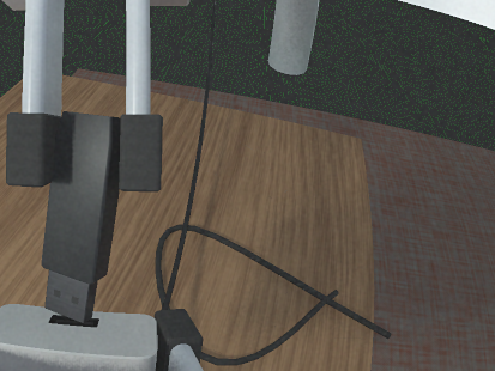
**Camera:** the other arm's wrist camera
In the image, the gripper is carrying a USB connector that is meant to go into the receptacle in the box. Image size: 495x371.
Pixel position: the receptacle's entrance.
(74, 321)
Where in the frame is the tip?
(68, 313)
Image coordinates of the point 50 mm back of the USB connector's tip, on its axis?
(92, 119)
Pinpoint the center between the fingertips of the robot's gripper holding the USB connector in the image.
(88, 182)
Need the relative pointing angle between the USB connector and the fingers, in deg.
6°
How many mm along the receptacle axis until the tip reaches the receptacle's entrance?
1.3 mm
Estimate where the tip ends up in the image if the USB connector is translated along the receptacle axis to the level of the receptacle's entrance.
(68, 317)
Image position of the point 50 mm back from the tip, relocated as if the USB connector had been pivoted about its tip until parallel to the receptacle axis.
(68, 118)
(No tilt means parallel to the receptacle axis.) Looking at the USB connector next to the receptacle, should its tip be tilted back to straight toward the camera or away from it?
Its tip should be tilted back toward the camera.
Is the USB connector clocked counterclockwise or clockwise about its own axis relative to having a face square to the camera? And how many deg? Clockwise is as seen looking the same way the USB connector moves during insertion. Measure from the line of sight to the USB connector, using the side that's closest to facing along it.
Clockwise, 29°
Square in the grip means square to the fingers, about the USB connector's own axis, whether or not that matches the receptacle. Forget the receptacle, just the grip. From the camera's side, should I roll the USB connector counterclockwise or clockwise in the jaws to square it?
counterclockwise
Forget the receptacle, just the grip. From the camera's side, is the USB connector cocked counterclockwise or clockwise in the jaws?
clockwise
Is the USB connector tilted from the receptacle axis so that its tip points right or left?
Left
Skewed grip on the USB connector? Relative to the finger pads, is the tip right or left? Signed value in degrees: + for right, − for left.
-6
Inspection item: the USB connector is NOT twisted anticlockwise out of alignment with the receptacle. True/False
True
